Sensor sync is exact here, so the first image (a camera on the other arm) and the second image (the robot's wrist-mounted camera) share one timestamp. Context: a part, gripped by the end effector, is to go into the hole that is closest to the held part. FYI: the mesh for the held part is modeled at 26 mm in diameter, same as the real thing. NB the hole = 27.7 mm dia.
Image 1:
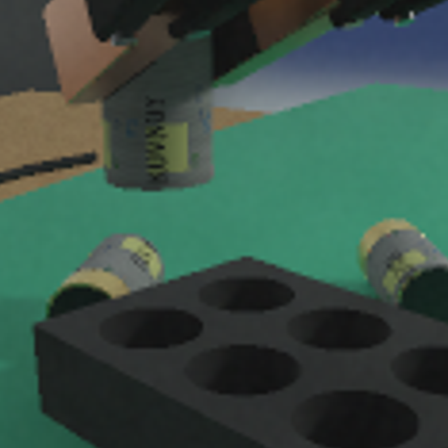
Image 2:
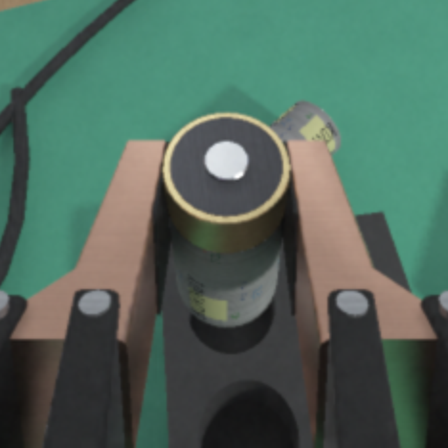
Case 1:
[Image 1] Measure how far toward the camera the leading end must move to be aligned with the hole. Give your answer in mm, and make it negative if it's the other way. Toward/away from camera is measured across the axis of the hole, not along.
-7.6
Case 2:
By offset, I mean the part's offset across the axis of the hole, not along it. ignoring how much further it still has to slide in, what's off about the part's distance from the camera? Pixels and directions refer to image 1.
it's too close
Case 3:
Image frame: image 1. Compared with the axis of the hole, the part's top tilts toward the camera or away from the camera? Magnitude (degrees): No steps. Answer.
Away, 1°
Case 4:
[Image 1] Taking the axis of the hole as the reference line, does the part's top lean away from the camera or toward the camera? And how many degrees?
Away, 1°
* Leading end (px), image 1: (159, 178)
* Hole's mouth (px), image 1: (150, 327)
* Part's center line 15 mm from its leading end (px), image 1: (157, 116)
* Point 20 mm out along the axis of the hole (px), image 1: (147, 254)
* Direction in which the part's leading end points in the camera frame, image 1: [0.01, 0.93, 0.36]
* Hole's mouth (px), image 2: (230, 305)
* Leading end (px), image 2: (226, 273)
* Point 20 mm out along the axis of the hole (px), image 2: (230, 277)
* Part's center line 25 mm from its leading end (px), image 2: (226, 224)
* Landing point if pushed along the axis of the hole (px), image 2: (227, 333)
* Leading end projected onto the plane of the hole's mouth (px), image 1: (164, 338)
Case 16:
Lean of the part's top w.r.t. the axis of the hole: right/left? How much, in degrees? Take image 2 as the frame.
0°
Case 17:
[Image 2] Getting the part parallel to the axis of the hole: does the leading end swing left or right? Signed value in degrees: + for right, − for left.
0
